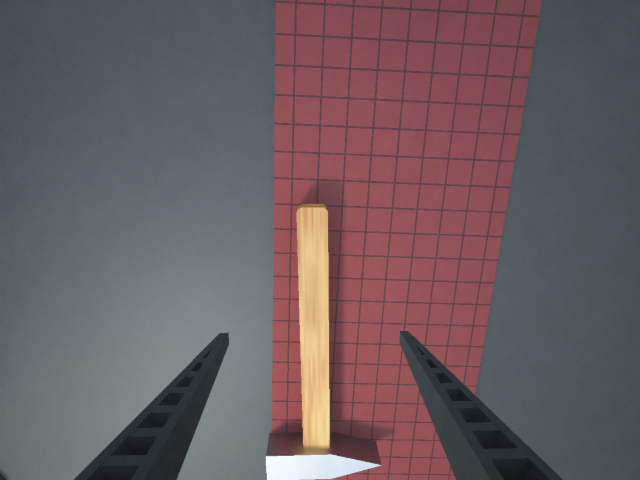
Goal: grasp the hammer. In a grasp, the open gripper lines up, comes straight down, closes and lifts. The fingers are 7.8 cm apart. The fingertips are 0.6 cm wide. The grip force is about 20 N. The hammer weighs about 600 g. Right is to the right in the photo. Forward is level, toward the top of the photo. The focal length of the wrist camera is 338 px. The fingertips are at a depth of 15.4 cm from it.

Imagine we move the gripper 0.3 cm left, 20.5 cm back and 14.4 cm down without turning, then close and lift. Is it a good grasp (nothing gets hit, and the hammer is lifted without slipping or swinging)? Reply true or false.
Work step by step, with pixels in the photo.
Open fingertips: (272, 449) and (350, 447)
Their height above the table: 0.7 cm
Way in: a finger hits the hammer at (270, 470).
Answer: false
